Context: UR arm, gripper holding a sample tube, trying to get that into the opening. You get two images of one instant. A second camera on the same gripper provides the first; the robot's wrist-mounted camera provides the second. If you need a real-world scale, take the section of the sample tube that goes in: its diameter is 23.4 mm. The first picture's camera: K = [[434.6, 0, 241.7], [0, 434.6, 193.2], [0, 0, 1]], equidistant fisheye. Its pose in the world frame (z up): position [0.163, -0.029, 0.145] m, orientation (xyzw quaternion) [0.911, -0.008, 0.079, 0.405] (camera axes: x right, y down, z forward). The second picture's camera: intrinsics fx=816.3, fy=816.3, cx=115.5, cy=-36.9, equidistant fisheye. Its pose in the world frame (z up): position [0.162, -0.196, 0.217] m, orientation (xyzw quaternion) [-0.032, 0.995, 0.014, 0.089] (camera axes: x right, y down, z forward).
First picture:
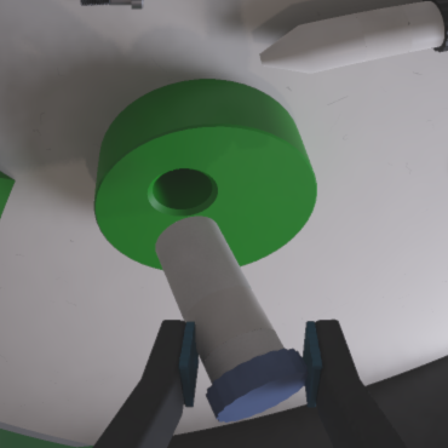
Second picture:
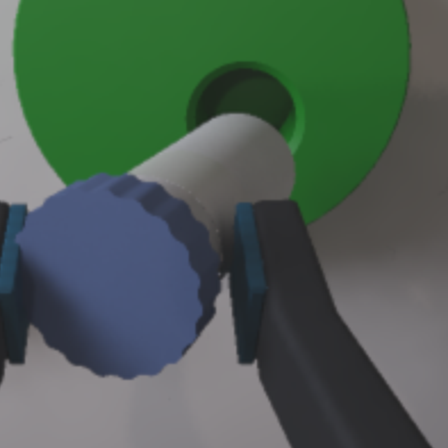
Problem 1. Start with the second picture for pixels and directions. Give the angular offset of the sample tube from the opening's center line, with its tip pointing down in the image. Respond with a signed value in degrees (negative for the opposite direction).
-1

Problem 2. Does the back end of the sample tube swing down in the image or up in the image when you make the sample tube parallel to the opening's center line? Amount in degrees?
1° up

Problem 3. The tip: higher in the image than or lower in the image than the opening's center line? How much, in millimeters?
4.6 mm lower

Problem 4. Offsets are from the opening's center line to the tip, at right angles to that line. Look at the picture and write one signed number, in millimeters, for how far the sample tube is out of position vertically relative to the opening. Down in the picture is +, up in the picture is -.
+4.6 mm

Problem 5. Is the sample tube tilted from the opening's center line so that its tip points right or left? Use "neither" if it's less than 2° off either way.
right

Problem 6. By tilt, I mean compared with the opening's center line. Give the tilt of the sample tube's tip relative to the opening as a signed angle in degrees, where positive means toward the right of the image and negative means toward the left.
+16°
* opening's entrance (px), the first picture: (182, 193)
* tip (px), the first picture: (186, 238)
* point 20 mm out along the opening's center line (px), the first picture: (186, 234)
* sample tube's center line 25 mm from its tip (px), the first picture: (213, 295)
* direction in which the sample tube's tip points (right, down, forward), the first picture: [-0.41, -0.66, 0.63]
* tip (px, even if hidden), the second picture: (240, 168)
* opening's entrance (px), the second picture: (245, 120)
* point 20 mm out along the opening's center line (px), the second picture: (243, 140)
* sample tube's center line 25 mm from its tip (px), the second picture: (197, 206)
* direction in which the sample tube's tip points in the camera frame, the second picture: [0.44, -0.04, 0.90]
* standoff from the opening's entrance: 25.2 mm
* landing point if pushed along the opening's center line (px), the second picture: (243, 139)
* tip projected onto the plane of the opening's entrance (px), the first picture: (182, 185)
